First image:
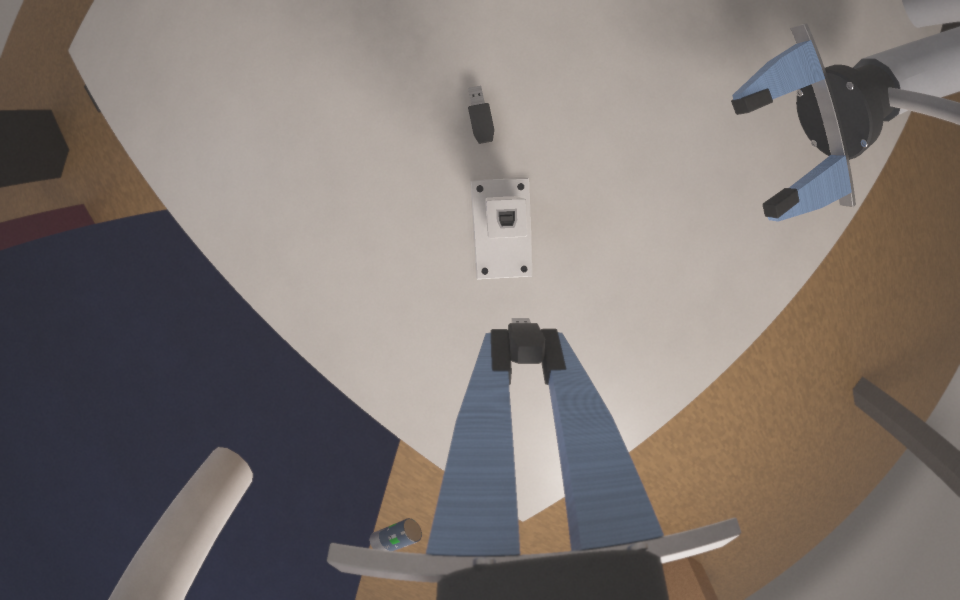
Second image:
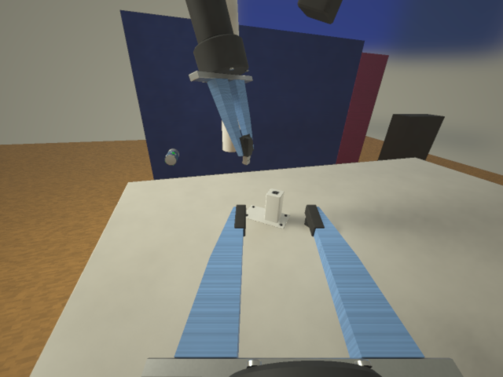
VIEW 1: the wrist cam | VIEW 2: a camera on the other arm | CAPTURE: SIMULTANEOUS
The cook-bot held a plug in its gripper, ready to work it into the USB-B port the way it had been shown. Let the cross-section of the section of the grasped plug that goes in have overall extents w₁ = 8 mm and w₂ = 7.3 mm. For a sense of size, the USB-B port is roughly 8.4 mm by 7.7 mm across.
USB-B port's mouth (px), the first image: (506, 218)
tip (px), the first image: (519, 325)
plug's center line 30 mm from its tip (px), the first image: (528, 349)
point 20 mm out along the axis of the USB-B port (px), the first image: (509, 222)
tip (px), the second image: (245, 163)
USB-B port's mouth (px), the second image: (275, 192)
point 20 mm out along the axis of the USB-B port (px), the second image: (276, 179)
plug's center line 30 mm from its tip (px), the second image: (247, 141)
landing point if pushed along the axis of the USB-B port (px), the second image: (245, 186)
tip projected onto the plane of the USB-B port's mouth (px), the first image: (513, 301)
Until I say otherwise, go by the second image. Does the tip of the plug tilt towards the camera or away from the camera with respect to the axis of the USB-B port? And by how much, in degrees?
away, 2°
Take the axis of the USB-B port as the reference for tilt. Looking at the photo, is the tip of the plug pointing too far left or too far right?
It's pointing too far left.
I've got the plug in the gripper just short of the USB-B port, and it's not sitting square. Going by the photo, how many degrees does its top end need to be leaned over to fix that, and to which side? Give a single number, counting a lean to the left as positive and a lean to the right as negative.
4°
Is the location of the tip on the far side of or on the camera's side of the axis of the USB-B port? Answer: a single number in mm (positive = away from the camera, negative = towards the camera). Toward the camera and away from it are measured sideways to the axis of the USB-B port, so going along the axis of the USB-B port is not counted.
13.6
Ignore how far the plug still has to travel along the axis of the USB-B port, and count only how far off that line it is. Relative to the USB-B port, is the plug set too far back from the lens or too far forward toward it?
Too far back from the lens, 13.6 mm.
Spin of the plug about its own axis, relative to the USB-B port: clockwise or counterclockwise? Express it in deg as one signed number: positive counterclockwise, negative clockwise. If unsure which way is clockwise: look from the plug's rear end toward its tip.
-3
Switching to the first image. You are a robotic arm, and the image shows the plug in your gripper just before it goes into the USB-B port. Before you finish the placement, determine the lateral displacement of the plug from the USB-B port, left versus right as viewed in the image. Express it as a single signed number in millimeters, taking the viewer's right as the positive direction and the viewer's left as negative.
+4.5 mm
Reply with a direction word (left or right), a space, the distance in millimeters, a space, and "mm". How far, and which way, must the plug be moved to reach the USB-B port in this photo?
left 4.5 mm
